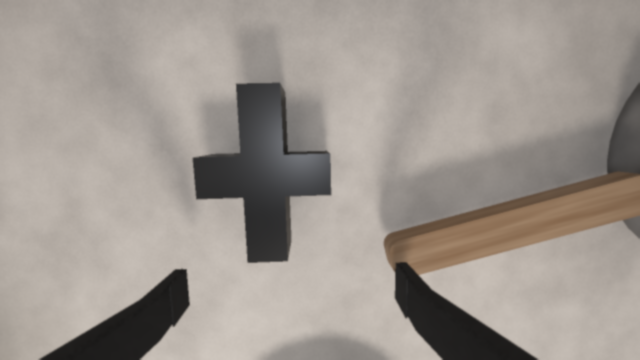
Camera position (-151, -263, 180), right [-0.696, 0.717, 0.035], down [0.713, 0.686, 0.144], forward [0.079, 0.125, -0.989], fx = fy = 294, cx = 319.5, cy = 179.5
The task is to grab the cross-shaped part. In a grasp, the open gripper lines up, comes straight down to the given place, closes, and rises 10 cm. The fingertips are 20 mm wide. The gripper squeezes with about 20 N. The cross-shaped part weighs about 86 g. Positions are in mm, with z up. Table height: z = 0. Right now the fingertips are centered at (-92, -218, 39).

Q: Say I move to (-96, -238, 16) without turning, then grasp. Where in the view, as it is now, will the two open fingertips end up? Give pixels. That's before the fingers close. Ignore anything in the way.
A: (182, 239) and (364, 234)

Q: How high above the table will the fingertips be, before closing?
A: 16 mm

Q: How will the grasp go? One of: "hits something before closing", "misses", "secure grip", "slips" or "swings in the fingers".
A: secure grip
